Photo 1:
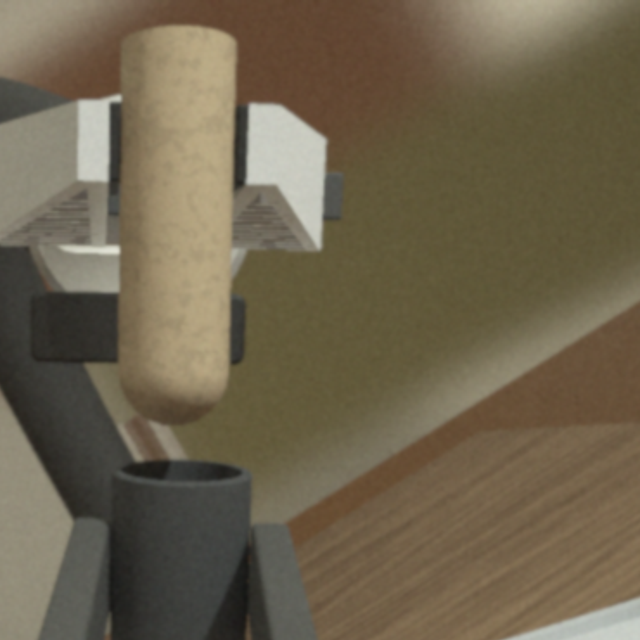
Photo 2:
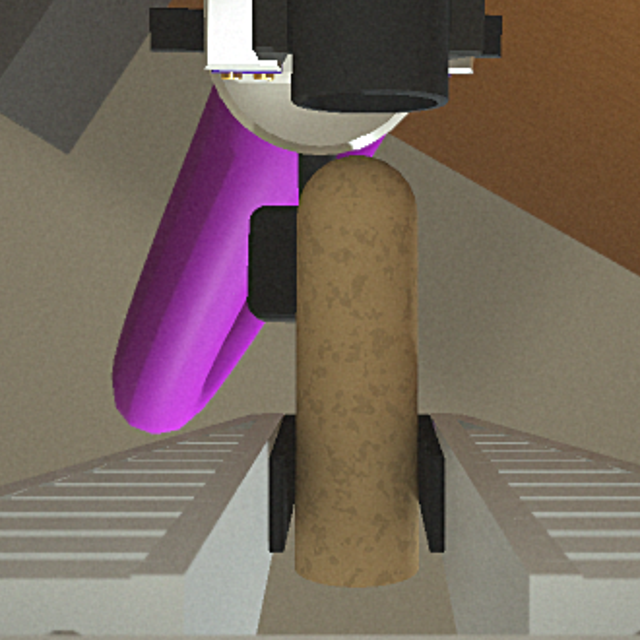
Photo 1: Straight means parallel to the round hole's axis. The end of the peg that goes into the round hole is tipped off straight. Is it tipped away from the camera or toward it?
toward
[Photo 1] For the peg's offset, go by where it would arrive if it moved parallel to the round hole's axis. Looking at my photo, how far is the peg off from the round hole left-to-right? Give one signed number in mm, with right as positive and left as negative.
-1.7 mm
